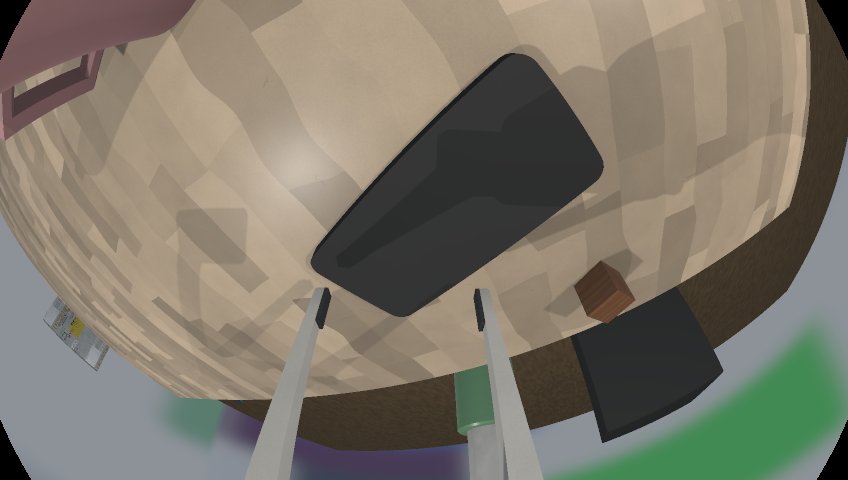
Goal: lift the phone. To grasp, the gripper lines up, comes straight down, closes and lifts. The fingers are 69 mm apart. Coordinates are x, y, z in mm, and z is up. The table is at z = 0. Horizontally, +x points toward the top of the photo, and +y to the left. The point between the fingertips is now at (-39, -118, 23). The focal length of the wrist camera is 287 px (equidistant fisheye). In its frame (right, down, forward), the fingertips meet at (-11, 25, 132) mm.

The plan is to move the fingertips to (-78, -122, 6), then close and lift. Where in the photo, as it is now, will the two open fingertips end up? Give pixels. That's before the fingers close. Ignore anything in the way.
(357, 313) and (469, 313)

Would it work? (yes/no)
no
